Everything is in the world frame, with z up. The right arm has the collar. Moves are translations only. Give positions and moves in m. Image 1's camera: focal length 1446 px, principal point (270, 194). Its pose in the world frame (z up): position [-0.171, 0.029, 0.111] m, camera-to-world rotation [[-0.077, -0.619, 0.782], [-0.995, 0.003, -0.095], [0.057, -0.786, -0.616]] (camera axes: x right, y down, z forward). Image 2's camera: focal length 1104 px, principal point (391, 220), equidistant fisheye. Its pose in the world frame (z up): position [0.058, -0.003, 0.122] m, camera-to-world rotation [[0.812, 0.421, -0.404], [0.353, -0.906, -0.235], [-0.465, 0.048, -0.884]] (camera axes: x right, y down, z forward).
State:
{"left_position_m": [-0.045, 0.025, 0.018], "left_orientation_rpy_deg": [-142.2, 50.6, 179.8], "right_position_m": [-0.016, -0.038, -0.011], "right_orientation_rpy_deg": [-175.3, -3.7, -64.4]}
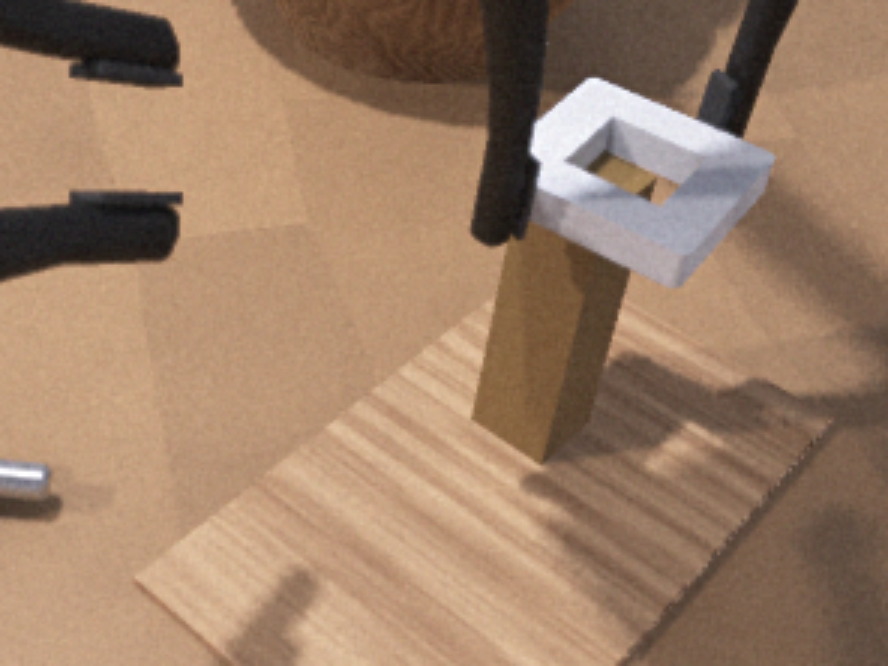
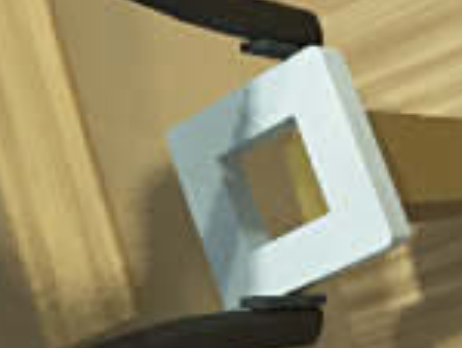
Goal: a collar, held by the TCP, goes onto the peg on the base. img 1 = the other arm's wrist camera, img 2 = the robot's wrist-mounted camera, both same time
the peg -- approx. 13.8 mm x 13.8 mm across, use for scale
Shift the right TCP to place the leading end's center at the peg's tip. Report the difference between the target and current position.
[0.005, 0.004, -0.001]
